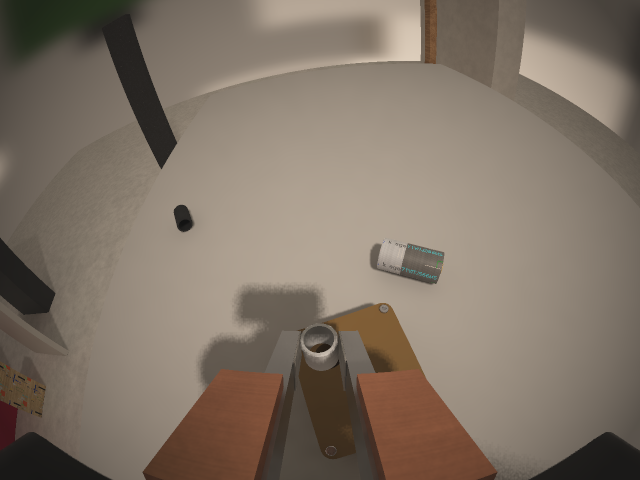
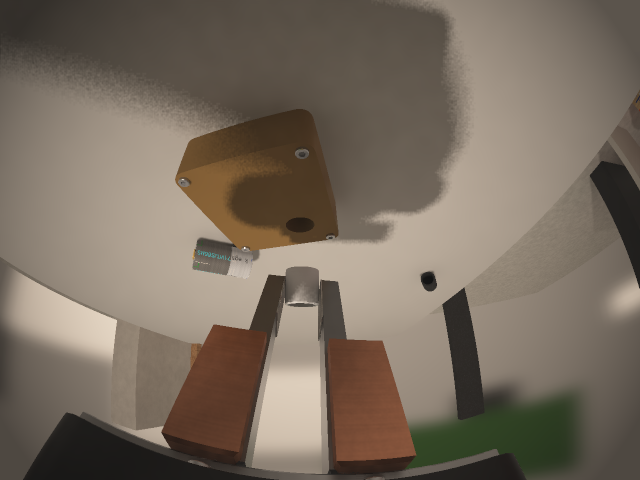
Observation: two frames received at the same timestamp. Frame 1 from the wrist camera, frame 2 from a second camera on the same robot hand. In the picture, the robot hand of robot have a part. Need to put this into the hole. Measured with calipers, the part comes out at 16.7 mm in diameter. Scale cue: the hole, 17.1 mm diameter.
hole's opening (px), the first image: [328, 355]
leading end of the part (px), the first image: [321, 355]
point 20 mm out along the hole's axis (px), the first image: [324, 345]
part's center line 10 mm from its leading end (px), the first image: [320, 346]
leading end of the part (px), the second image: [302, 270]
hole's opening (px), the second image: [300, 225]
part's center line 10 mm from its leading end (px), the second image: [302, 290]
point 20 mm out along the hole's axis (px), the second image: [300, 255]
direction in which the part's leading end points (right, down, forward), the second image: [0.00, -0.93, 0.37]
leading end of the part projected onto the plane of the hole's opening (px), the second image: [300, 216]
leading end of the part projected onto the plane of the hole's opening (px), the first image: [328, 370]

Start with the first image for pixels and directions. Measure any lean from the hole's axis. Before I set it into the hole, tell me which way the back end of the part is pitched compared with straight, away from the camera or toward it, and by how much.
Away from the camera by 6°

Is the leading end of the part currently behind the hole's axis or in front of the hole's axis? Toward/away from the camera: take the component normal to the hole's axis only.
in front

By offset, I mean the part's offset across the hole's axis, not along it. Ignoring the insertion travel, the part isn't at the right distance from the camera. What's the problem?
It's too close to the camera.

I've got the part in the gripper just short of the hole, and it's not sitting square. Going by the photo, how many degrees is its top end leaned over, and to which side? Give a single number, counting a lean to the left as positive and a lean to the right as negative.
-4°

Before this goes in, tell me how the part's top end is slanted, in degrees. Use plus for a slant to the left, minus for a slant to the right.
-4°
